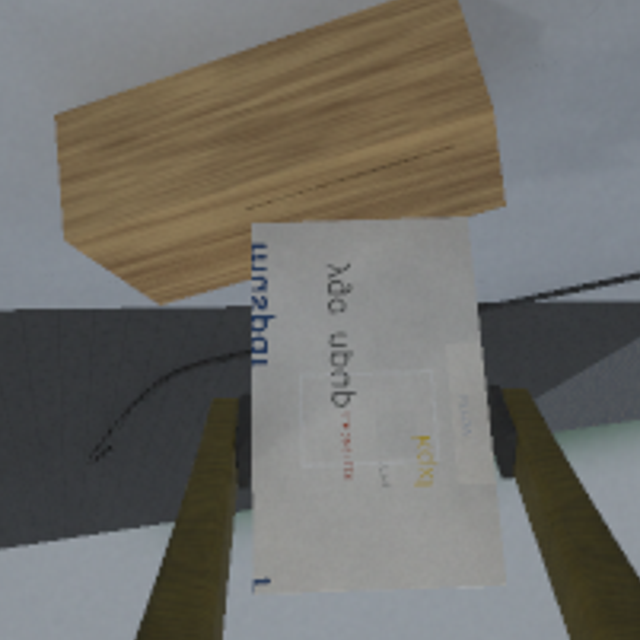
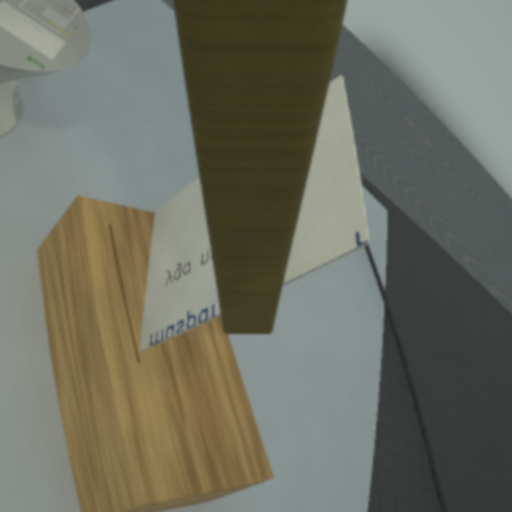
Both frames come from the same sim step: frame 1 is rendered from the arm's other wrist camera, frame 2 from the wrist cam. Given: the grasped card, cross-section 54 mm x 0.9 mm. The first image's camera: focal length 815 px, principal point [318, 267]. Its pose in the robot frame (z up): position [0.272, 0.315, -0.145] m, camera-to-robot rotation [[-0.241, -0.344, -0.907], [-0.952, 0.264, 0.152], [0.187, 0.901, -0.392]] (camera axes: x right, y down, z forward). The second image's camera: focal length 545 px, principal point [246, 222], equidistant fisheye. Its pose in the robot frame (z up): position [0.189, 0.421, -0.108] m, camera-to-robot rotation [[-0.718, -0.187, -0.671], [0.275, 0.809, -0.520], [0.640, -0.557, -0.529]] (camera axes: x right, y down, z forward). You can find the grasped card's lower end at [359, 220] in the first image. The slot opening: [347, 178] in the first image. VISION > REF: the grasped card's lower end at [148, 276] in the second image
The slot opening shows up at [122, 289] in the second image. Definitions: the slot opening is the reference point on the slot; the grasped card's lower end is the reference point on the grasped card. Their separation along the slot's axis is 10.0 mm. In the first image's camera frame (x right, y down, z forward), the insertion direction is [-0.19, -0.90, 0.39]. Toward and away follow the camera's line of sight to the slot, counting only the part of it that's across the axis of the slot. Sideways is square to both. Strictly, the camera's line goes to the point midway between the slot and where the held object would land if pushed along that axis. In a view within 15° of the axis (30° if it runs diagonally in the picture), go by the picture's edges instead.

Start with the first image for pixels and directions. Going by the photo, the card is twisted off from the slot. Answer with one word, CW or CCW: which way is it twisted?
CW
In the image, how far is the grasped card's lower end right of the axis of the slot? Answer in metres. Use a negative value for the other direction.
+0.0005
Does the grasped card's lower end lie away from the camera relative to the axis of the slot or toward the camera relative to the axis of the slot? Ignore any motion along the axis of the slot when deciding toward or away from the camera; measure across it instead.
Away
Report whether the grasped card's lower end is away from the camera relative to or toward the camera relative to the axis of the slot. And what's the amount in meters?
Away, 0.0042 m
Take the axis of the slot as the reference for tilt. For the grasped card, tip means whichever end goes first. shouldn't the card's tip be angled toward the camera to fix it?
no
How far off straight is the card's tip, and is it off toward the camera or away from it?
2°, toward the camera
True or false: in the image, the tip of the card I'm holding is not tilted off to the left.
True
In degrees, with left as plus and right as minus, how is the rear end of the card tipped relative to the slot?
+9°
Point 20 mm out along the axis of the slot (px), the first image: [364, 249]
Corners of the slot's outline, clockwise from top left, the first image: [249, 207], [448, 146], [449, 148], [250, 209]
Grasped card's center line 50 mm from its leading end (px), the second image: [251, 211]
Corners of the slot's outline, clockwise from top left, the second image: [108, 226], [111, 227], [140, 359], [136, 359]
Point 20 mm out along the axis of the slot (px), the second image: [153, 259]
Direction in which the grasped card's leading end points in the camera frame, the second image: [-0.68, 0.42, 0.60]
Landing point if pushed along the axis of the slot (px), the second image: [133, 290]
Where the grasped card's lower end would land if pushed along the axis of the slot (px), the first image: [351, 185]
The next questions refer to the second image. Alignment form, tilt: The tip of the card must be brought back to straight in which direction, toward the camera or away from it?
The tip must be brought back 6° toward the camera.
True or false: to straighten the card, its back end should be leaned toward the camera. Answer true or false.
false
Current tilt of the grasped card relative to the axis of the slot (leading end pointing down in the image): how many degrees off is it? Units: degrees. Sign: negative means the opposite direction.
-7
